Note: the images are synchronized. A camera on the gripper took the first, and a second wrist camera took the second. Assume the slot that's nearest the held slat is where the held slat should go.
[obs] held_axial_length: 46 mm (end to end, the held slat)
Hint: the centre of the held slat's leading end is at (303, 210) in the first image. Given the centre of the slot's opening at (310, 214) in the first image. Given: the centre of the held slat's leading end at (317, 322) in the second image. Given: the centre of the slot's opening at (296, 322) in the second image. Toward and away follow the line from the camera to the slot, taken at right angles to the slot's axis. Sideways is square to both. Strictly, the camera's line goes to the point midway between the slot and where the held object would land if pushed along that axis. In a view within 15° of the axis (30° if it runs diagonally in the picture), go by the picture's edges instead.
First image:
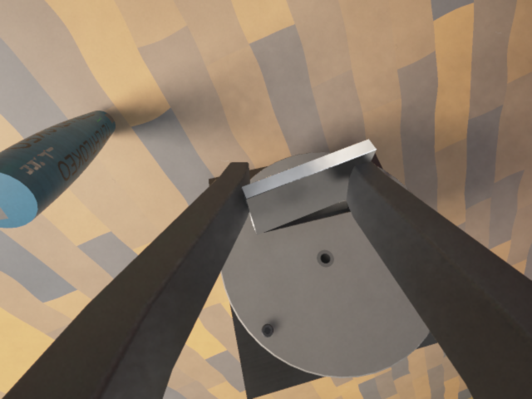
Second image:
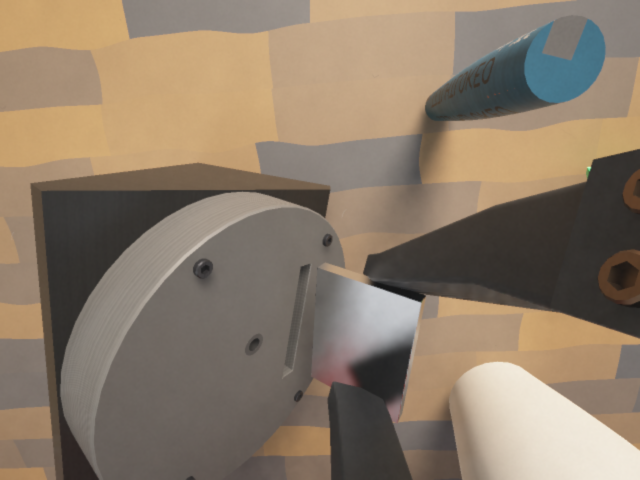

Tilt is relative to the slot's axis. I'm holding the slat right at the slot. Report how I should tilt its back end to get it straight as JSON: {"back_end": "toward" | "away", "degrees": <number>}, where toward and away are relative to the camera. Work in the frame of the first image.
{"back_end": "toward", "degrees": 2}

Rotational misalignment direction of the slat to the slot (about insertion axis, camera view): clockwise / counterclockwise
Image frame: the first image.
counterclockwise

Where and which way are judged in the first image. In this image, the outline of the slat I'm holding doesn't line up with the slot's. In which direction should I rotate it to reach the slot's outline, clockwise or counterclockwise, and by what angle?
Clockwise, 8°.

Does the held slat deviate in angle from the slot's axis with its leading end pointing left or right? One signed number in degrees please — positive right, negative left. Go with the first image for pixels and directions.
5

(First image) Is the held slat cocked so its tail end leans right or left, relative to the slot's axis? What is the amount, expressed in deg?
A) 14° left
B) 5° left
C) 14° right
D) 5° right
B

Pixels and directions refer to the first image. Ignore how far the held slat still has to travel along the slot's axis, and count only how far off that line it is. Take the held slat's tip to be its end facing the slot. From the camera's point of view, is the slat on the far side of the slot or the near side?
The near side

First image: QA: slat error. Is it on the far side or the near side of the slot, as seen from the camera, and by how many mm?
Near side, 4.5 mm

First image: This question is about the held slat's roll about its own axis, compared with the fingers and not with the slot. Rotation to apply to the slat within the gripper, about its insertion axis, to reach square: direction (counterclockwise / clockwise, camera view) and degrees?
clockwise, 23°
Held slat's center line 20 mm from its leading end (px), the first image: (306, 195)
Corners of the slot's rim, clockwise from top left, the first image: (261, 220), (354, 198), (359, 209), (264, 232)
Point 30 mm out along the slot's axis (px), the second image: (346, 351)
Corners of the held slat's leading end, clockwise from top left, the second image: (316, 267), (324, 262), (317, 368), (310, 376)
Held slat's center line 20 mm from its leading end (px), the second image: (354, 339)
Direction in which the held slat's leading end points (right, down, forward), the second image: [-0.84, -0.24, 0.49]
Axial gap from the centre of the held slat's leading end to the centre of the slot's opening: 12.5 mm
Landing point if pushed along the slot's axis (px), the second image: (297, 311)
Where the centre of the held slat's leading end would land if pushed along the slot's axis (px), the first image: (301, 217)
